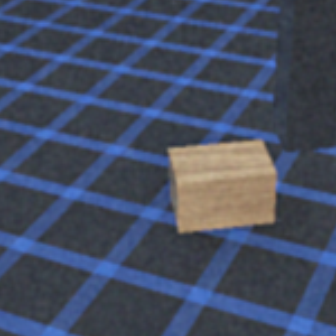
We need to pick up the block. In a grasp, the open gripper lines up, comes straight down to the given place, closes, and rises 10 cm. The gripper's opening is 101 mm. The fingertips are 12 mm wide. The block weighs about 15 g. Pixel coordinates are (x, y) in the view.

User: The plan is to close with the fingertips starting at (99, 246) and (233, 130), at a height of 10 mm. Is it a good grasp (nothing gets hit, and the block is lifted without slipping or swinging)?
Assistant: No
